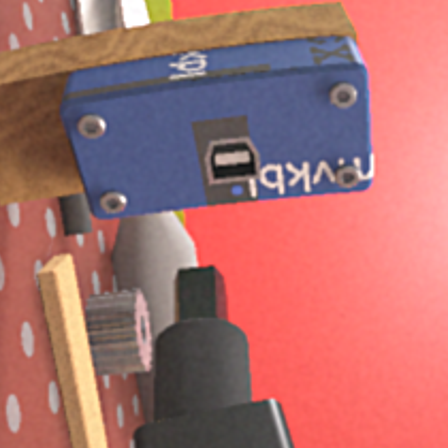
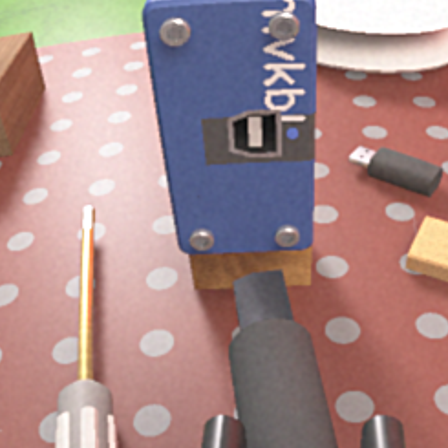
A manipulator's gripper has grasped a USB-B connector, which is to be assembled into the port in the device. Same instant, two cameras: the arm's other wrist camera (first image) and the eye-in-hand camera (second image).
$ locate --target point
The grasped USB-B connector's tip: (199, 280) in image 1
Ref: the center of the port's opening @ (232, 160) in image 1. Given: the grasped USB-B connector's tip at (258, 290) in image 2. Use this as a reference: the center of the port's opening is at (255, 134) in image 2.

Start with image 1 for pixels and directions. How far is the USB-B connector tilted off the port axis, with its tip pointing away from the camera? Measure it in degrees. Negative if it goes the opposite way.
-8

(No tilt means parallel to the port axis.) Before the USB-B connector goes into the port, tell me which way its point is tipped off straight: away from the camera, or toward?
Toward

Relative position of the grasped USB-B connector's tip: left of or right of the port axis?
Left

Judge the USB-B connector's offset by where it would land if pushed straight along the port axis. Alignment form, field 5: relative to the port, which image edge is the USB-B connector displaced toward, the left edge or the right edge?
Left edge

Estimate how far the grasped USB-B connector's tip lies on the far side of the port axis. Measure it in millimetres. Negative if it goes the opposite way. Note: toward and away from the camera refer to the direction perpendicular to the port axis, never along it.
1

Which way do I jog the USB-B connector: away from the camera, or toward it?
toward
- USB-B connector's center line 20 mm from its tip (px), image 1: (202, 386)
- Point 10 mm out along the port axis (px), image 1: (235, 189)
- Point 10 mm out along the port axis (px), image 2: (254, 164)
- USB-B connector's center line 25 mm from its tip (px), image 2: (285, 427)
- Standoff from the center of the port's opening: 34 mm
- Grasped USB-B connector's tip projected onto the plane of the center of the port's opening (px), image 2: (259, 163)
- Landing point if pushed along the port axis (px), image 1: (198, 166)
